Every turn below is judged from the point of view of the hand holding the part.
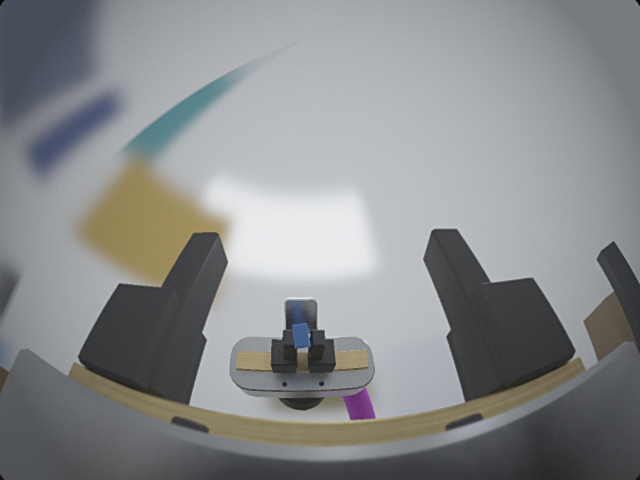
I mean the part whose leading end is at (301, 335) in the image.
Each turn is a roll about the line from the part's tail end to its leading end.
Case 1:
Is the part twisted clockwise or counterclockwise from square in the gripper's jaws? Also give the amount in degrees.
8° clockwise

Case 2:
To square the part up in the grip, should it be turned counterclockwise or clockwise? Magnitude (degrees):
8° counterclockwise
